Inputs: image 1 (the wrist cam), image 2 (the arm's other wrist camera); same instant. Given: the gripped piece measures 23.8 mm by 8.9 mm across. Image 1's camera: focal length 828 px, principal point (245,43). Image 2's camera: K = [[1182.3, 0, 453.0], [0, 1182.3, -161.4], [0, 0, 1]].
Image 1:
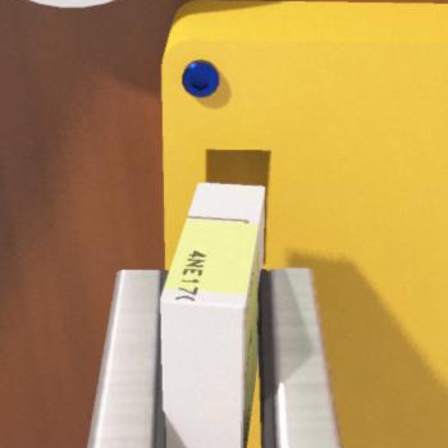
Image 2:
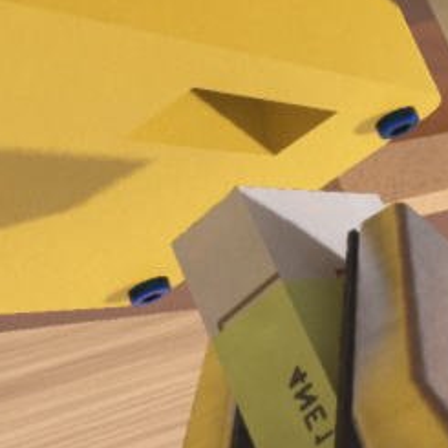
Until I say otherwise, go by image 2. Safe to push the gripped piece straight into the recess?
No. Tilt the gripped piece's tail end 5° to the left and 3° away from the viewer, pivoting on its leading end. Move the gripped piece 1 mm to the left. Then slide it straight in.
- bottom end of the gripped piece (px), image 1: (231,260)
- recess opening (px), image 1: (237,223)
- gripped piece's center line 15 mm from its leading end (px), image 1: (216,331)
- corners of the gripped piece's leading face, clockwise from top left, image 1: (198,181), (265,185), (261,335), (199,330)
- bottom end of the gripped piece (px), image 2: (281,215)
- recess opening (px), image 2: (237,124)
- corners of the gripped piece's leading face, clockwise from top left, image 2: (169,242), (236,184), (376,192), (318,241)
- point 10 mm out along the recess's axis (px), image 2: (270,214)
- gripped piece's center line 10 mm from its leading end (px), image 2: (325,307)
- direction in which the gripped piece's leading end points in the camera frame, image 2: [-0.49, -0.70, 0.52]
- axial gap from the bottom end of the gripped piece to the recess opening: 11 mm
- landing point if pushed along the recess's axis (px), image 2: (246,121)
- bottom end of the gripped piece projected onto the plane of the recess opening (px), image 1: (232,220)
